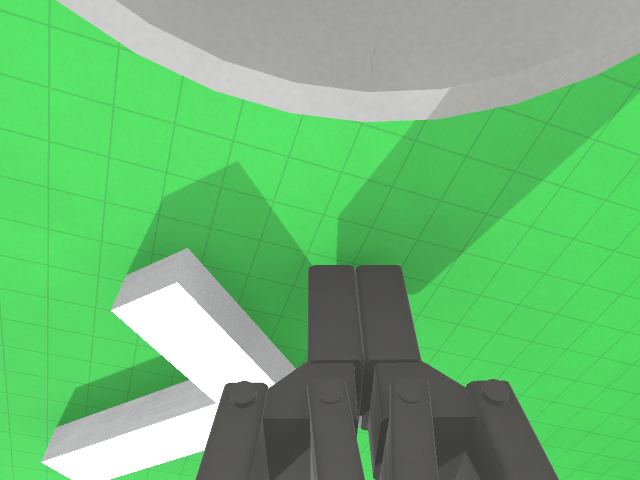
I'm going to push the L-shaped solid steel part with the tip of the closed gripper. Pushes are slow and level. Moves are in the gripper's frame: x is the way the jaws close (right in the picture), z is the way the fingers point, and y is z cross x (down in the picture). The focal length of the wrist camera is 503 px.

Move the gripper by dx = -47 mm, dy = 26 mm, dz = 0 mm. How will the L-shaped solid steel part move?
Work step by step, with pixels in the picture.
The push goes from (352, 302) to (179, 368).
In the picture, it goes mostly left.
The center of mass is at (182, 396).
The push's line passes above the center of mass.
Pushing left, above the center of mass, turns it counterclockwise.
Answer: It slides, and turns counterclockwise by about 10° (seen from above).

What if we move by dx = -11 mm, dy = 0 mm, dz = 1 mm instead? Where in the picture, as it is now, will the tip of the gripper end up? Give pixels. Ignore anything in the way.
(306, 299)

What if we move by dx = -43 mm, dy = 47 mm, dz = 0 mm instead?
(205, 412)

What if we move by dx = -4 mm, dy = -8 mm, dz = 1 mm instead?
(338, 275)

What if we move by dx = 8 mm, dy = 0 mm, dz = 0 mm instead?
(386, 302)

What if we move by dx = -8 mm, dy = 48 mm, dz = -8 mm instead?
(318, 438)
